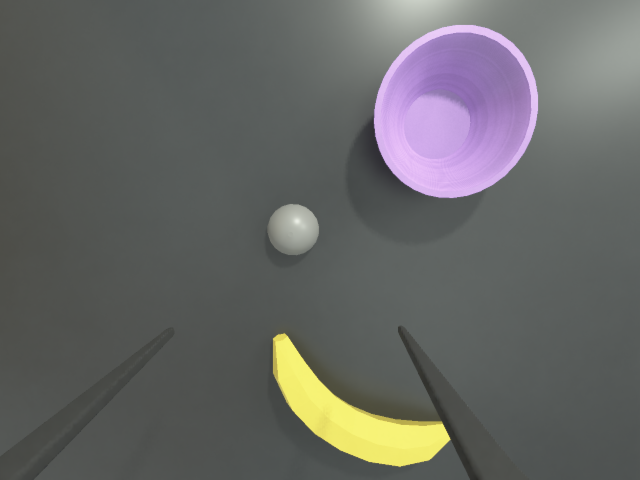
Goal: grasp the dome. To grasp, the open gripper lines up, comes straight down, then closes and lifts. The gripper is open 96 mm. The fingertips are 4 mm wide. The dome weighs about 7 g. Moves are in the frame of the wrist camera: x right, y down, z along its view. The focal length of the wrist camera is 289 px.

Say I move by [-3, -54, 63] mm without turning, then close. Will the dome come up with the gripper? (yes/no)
no

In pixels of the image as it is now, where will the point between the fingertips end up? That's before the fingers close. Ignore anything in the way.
[293, 215]

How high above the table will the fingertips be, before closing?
12 mm
